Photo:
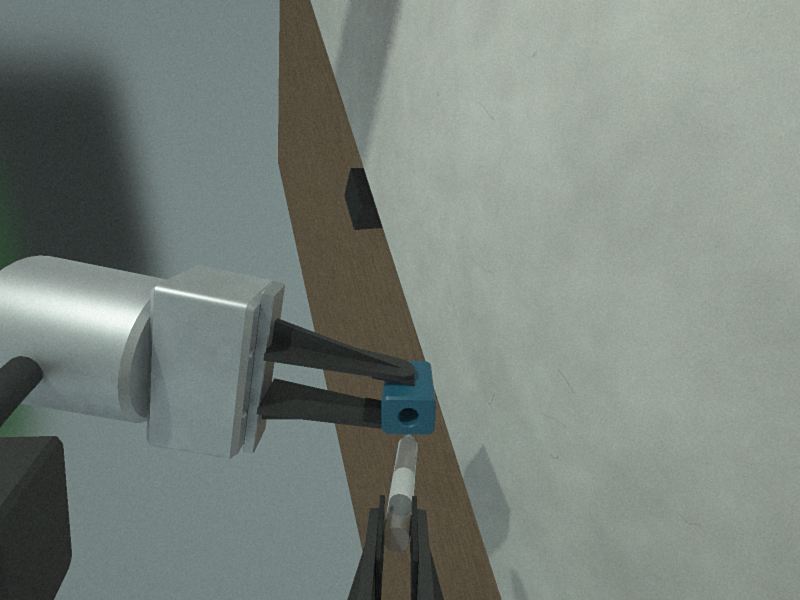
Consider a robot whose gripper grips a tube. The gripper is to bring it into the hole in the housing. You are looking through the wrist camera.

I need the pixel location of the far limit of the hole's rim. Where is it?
(408, 426)
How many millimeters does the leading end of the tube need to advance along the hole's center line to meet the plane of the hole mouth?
18 mm
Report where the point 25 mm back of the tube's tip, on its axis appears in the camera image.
(404, 469)
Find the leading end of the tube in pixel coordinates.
(409, 436)
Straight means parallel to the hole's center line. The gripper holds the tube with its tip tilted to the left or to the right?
The tip is tilted to the right.
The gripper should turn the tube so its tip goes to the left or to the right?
So the tip goes to the left.
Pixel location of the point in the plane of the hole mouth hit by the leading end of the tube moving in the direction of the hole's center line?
(408, 413)
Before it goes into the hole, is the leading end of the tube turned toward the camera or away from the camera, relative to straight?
away
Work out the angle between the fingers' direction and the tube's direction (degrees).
8.7
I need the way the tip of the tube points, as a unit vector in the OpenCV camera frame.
[0.09, -0.18, 0.98]
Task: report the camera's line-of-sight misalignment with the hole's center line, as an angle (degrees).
34.5
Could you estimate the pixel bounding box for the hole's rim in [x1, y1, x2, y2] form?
[398, 409, 418, 426]
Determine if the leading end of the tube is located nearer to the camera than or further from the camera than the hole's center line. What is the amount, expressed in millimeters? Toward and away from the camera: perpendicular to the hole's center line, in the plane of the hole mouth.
3 mm nearer
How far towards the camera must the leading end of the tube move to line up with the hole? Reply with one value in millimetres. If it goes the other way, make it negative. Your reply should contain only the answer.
-3
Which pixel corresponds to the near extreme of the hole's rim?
(408, 408)
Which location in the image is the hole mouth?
(408, 417)
